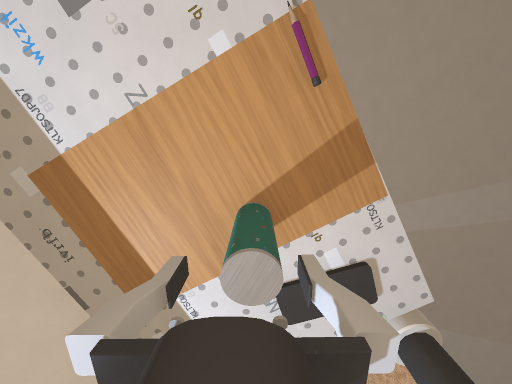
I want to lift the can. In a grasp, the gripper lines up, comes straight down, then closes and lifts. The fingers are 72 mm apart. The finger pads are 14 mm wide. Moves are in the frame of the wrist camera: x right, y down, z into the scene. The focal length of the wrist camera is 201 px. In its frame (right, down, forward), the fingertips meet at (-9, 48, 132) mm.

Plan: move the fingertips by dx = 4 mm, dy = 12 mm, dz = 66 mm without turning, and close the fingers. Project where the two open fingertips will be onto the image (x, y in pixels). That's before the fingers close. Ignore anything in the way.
(215, 253) and (288, 252)

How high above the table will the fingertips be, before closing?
101 mm

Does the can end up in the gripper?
Yes

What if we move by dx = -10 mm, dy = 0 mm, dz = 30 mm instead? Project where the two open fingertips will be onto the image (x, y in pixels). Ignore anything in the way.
(188, 251) and (277, 250)

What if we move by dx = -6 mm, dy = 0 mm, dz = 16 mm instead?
(186, 257) and (284, 256)

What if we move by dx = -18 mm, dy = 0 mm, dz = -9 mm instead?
(153, 270) and (270, 269)

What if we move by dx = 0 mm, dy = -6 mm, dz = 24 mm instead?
(198, 246) and (291, 245)
